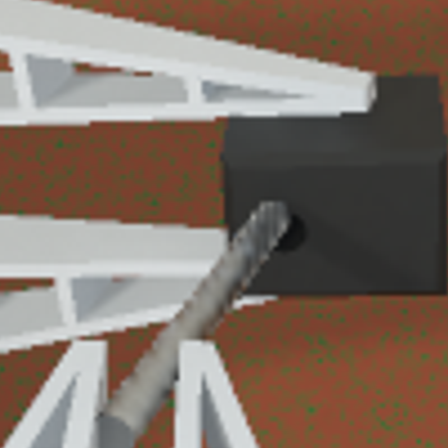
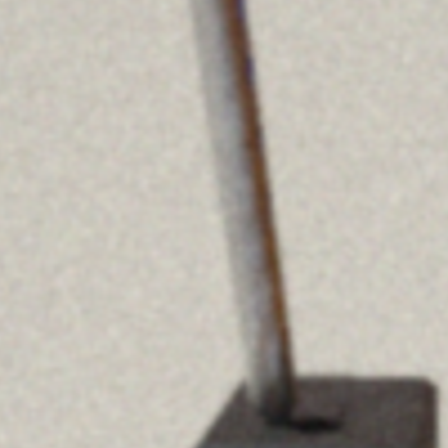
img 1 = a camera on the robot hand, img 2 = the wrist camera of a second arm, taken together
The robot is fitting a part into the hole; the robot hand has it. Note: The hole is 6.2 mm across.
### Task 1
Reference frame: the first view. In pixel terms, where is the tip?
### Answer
(278, 210)
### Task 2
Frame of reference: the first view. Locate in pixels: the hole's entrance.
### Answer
(284, 232)
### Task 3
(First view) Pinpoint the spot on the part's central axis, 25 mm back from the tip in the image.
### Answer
(226, 281)
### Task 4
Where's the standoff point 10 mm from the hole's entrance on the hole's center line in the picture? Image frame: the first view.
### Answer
(281, 265)
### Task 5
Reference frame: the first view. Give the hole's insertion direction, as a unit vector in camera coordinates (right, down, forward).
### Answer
[0.05, -0.51, 0.86]
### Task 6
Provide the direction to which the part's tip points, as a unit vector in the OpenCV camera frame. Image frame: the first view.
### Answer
[0.26, -0.43, 0.87]
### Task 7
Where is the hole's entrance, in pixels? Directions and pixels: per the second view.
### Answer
(315, 425)
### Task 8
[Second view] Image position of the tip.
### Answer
(278, 422)
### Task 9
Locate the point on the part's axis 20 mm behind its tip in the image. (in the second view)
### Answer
(249, 221)
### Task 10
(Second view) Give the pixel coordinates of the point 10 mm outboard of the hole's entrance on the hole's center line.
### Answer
(315, 322)
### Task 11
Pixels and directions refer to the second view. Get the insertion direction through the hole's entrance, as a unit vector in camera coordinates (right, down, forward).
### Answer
[-0.01, 0.94, 0.33]
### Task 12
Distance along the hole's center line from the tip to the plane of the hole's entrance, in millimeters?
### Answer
0.4 mm
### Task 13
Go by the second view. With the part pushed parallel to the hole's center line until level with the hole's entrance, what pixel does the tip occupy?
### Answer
(278, 426)
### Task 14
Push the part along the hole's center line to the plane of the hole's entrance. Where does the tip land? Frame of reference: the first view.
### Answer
(278, 209)
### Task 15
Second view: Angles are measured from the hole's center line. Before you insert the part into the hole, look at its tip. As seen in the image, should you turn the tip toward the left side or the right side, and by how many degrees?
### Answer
The left side, 6 degrees
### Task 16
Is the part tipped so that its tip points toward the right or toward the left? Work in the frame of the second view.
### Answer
Its tip points toward the right.
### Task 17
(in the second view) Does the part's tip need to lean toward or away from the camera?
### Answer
It needs to lean toward the camera.
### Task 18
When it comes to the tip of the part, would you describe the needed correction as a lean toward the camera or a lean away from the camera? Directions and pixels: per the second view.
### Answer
Toward
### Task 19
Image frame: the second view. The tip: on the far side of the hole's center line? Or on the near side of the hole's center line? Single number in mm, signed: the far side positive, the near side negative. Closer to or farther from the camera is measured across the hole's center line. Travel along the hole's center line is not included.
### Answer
-0.2
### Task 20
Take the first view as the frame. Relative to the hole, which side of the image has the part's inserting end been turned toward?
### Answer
Right
